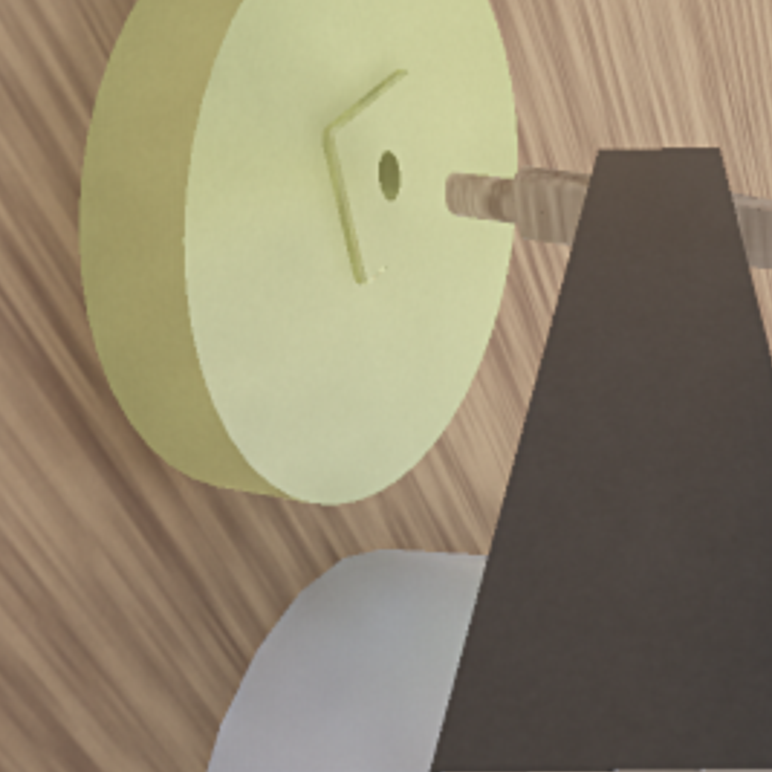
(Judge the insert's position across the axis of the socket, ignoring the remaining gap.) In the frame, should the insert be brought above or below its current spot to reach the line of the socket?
Above

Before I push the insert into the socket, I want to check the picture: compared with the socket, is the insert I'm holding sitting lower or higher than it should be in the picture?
lower

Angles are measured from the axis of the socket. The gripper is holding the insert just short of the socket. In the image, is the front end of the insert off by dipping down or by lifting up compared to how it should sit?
up

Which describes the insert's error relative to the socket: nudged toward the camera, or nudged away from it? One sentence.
It's nudged away from the camera.

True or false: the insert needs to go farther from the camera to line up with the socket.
False

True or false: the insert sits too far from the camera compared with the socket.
True
